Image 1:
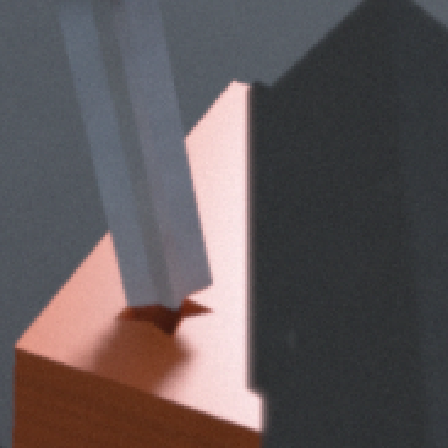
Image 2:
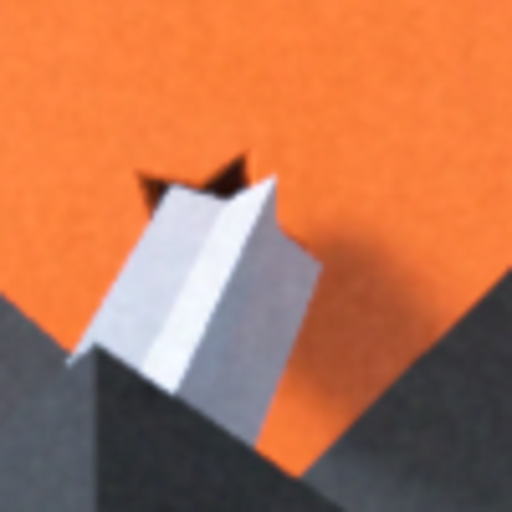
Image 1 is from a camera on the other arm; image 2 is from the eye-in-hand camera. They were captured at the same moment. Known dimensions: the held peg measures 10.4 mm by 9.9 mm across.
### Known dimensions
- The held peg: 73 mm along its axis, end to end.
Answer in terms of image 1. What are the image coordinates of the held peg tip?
(169, 294)
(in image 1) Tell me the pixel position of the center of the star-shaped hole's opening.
(161, 305)
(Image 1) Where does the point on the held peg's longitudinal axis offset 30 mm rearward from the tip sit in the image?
(116, 49)
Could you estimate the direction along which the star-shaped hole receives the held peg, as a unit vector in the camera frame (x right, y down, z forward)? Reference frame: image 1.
[-0.11, 0.72, 0.68]
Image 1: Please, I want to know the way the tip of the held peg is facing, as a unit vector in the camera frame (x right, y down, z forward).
[0.16, 0.80, 0.58]
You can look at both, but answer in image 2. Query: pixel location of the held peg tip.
(237, 242)
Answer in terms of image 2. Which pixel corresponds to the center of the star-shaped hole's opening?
(209, 236)
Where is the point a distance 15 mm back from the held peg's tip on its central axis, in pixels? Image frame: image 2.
(188, 346)
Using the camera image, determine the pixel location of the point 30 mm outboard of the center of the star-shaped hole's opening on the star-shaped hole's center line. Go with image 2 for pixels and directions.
(228, 354)
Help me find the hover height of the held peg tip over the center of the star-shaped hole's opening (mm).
3 mm
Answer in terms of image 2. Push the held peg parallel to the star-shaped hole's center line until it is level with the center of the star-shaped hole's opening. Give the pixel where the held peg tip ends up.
(235, 234)
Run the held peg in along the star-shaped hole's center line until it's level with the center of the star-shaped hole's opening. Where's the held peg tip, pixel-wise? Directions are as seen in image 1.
(167, 313)
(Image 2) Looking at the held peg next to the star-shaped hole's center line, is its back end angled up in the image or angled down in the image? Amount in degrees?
Down, 12°
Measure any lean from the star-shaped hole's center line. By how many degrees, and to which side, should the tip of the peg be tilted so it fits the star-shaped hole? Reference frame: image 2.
13° to the left
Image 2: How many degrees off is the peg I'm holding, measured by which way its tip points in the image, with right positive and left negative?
13°
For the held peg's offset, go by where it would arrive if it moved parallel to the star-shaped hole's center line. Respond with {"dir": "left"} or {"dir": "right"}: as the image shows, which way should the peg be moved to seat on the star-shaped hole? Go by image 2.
{"dir": "left"}
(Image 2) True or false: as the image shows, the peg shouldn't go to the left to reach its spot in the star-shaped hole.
False
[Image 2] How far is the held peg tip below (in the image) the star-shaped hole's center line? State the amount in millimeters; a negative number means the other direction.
0
